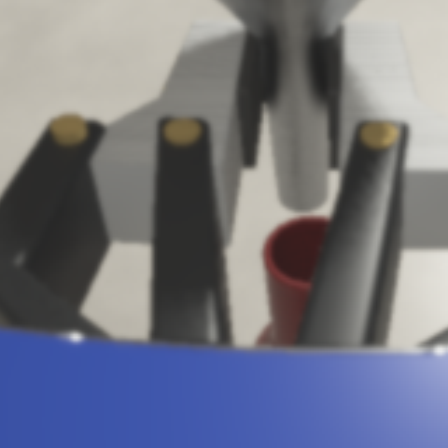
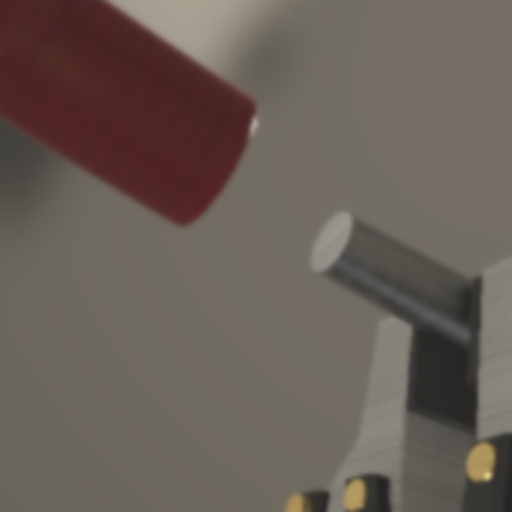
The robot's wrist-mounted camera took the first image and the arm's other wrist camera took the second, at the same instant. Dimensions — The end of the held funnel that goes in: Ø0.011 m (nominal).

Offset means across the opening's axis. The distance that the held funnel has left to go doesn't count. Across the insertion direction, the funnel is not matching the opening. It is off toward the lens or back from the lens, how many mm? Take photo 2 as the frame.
Toward the lens, 1.9 mm.
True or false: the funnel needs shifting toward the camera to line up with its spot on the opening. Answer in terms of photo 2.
False
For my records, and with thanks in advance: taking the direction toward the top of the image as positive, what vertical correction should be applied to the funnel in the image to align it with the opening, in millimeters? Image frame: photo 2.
+1.2 mm
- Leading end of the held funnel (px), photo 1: (303, 194)
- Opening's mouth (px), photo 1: (312, 250)
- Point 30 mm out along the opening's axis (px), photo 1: (305, 137)
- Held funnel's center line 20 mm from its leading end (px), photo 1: (298, 109)
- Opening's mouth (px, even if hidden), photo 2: (216, 162)
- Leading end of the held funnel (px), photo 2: (331, 241)
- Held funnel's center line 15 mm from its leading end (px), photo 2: (417, 289)
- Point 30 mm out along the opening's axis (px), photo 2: (398, 269)
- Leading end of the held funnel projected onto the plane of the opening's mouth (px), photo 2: (214, 173)
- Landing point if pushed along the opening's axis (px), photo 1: (307, 258)
